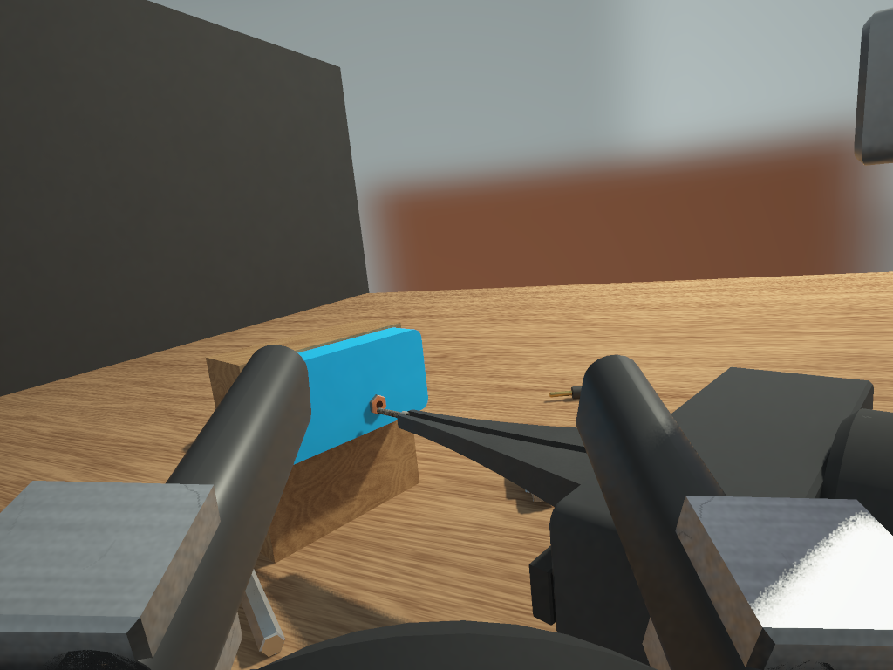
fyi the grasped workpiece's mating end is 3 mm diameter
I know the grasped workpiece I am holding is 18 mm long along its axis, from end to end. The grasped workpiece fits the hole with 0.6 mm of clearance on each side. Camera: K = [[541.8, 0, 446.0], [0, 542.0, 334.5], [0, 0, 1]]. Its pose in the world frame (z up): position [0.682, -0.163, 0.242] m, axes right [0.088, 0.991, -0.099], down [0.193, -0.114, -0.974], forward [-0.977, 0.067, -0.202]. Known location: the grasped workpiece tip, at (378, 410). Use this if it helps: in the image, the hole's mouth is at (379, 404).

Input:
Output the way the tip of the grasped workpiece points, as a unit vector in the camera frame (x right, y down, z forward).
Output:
[-0.79, -0.07, 0.61]
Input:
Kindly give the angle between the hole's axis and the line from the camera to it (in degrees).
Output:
40.6°
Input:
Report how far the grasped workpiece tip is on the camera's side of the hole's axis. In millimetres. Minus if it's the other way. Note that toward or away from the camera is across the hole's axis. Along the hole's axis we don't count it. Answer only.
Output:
+1
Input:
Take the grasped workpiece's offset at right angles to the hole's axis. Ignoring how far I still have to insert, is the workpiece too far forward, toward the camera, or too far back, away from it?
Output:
It's too far forward.
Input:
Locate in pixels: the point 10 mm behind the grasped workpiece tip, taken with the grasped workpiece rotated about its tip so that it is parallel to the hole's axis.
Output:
(392, 414)
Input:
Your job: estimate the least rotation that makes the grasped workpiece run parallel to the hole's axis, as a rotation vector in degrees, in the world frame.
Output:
[1, -1, -6]
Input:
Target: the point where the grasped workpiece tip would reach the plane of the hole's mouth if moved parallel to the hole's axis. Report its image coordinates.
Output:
(376, 409)
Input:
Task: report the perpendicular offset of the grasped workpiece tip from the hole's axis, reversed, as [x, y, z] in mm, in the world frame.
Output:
[-1.6, 1.9, 1.8]
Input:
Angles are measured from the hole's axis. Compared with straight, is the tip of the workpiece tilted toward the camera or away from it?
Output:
The tip is tilted 6.0° toward the camera.
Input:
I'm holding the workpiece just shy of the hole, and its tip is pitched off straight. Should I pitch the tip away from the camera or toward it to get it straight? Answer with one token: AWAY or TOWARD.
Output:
AWAY
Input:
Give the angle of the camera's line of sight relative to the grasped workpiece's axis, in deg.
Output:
46.7°
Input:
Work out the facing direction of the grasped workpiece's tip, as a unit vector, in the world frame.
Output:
[-0.68, -0.74, 0.02]
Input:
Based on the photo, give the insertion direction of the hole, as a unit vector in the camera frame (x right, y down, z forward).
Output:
[-0.72, -0.07, 0.69]
